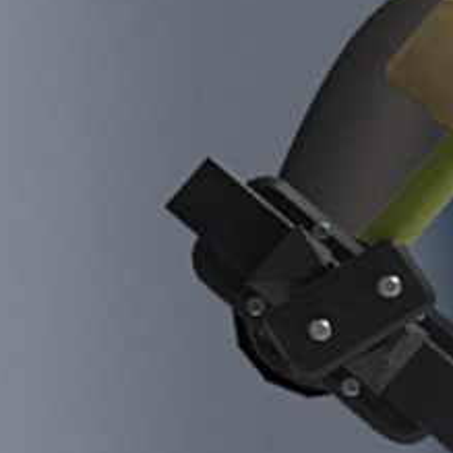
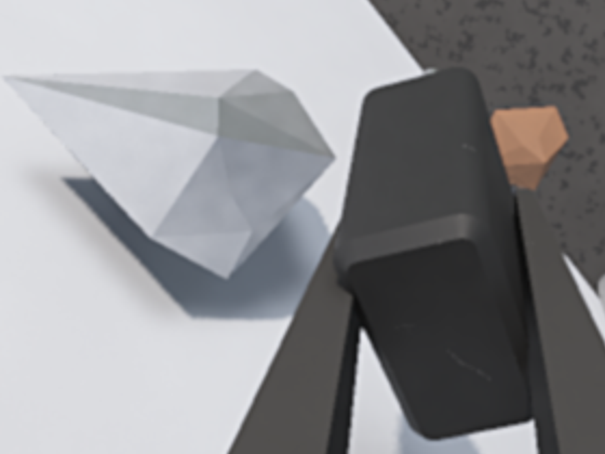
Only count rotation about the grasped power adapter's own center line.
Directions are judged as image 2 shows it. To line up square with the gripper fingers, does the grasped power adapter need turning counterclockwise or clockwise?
clockwise

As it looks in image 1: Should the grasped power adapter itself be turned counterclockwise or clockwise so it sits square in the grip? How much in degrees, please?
counterclockwise, 16°
